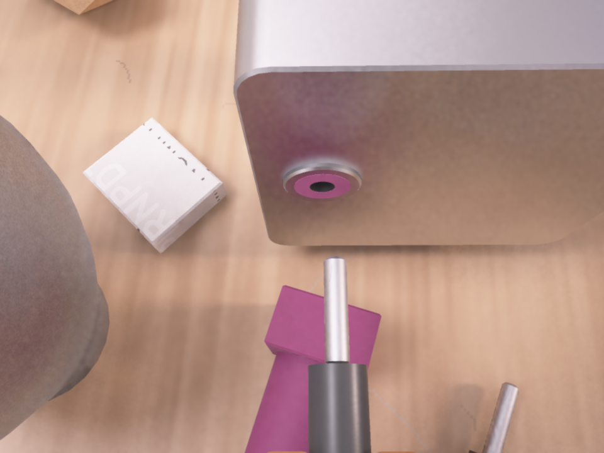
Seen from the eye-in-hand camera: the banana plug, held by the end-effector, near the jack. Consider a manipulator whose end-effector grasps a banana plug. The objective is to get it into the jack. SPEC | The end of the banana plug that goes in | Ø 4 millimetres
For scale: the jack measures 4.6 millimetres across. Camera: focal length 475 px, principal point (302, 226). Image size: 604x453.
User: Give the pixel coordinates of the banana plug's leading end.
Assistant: (334, 258)
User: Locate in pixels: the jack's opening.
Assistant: (322, 186)
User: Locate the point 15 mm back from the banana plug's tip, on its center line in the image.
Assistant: (337, 346)
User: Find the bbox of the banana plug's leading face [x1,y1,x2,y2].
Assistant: [326, 256, 342, 260]
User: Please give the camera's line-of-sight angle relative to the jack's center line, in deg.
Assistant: 64.7
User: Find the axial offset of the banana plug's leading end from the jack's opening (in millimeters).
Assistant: 12.9
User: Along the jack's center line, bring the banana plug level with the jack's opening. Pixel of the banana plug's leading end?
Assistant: (333, 191)
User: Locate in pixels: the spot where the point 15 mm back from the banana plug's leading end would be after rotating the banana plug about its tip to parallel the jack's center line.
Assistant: (337, 346)
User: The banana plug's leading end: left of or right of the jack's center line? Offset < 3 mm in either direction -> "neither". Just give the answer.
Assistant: neither
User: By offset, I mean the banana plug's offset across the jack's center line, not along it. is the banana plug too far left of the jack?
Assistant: no
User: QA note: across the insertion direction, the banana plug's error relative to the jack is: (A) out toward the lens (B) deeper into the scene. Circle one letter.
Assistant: B
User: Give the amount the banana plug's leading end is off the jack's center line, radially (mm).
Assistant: 2.8
